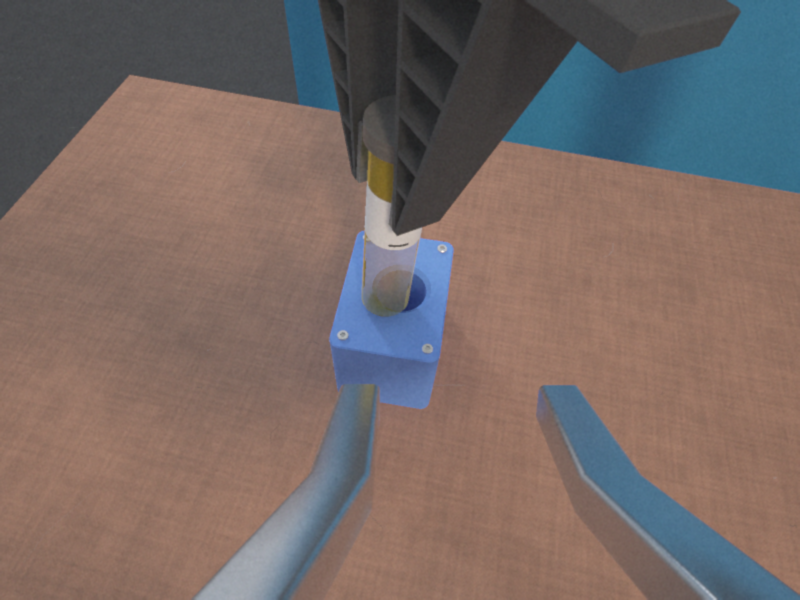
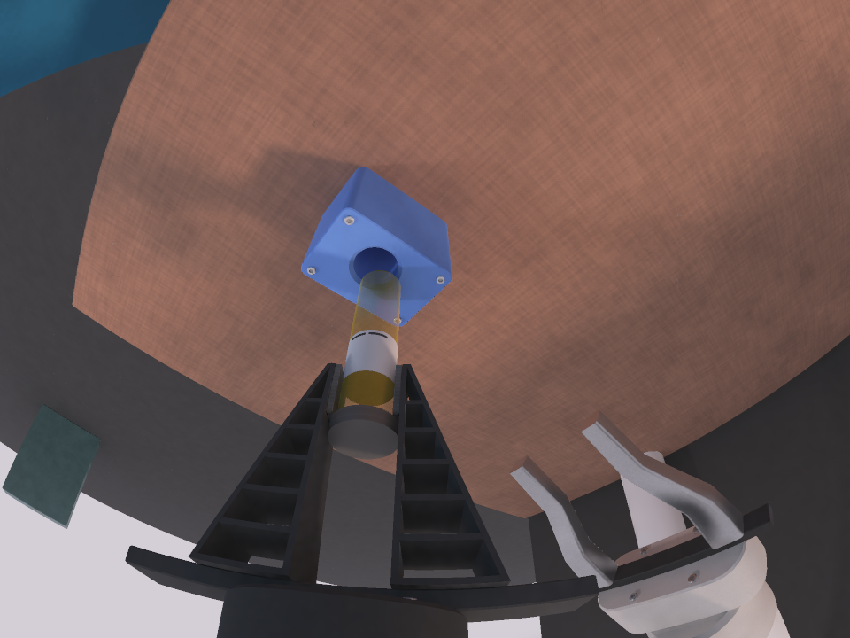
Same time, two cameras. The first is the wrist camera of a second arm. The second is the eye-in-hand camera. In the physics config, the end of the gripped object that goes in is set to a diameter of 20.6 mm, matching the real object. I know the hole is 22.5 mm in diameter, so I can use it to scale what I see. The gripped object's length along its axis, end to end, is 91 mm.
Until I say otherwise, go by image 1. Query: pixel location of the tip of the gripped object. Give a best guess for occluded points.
[384, 298]

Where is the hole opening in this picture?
[401, 287]

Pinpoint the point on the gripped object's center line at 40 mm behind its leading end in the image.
[392, 237]

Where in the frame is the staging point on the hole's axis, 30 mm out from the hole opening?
[404, 244]

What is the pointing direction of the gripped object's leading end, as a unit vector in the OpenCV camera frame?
[-0.09, 0.56, 0.82]

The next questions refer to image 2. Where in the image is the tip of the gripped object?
[380, 286]

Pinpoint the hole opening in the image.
[375, 268]

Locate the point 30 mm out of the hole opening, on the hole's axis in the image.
[369, 308]

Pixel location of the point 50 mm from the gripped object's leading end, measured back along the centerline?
[372, 356]

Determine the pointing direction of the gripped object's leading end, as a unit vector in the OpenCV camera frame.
[-0.01, -0.63, 0.77]

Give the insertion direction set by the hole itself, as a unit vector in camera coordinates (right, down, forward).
[0.00, -0.68, 0.74]

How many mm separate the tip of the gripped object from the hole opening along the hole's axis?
1.6 mm

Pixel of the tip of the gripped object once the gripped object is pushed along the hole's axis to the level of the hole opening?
[380, 284]

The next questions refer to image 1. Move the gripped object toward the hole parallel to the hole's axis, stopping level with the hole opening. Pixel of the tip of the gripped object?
[384, 299]

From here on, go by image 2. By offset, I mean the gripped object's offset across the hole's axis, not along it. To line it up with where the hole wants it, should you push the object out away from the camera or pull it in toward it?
Pull in

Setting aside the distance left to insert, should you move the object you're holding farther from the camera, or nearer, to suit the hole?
Nearer

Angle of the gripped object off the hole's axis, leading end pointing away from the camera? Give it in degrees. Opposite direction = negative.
3

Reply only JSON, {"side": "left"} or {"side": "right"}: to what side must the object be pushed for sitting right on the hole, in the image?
{"side": "left"}

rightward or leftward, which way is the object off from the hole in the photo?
rightward

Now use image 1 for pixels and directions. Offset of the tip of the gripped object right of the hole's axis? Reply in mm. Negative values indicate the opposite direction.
-7.2

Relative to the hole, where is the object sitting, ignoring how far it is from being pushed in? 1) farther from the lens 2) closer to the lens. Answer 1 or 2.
2
